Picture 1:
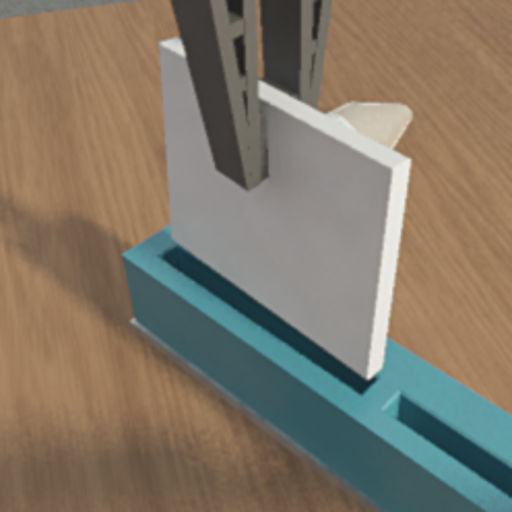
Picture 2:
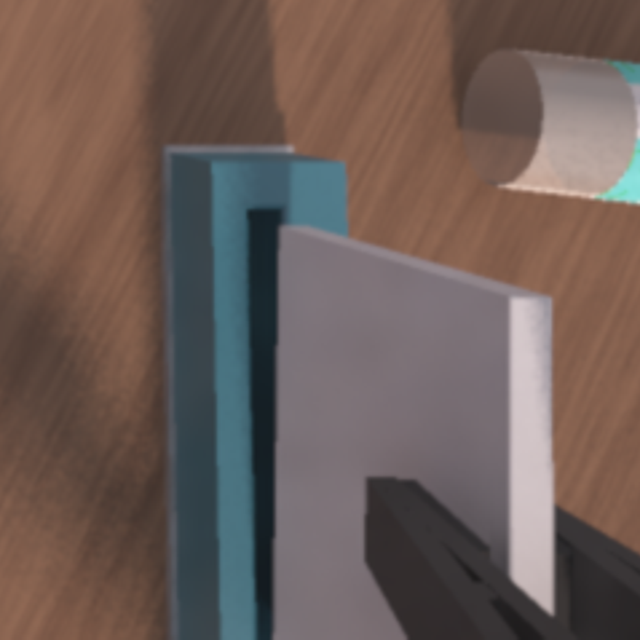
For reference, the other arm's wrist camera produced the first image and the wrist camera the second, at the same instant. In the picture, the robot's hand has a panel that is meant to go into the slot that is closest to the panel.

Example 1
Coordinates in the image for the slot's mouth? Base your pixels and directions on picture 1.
(260, 312)
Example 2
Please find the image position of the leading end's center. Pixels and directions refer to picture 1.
(268, 298)
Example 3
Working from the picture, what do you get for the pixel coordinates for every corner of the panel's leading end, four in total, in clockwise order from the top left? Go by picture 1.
(171, 239), (187, 231), (381, 368), (367, 380)
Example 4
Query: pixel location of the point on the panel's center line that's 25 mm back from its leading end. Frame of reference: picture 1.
(270, 218)
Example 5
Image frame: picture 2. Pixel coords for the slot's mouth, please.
(270, 421)
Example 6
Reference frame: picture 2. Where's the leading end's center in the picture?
(290, 441)
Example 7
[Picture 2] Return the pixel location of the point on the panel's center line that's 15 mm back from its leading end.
(337, 476)
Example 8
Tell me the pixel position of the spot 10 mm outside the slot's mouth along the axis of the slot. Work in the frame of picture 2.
(293, 442)
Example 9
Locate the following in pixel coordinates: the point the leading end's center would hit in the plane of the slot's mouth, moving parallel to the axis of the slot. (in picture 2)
(279, 431)
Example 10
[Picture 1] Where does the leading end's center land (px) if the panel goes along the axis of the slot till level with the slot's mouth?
(269, 312)
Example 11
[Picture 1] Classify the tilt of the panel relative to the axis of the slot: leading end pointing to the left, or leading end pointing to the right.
left
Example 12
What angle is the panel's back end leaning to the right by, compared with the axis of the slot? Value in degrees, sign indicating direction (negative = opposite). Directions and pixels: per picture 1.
3
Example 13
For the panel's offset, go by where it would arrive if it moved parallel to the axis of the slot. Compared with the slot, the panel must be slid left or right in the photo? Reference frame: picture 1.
Left
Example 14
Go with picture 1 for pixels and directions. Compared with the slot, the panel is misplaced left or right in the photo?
Right
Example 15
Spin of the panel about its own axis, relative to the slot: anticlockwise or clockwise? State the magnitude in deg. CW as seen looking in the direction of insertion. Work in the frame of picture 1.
2 degrees clockwise
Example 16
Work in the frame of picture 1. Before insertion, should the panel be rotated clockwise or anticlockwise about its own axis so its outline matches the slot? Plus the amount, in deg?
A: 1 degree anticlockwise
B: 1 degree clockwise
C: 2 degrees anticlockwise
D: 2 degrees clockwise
C
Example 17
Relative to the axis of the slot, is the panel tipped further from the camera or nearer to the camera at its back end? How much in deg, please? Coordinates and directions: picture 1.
3 degrees further
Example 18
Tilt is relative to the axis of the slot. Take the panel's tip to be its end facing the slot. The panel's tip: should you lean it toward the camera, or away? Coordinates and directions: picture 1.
away
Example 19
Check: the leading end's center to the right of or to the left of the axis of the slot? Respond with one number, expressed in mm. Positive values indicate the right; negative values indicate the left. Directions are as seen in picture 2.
1.5
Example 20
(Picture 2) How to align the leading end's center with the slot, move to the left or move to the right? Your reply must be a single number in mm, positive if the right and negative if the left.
-1.5
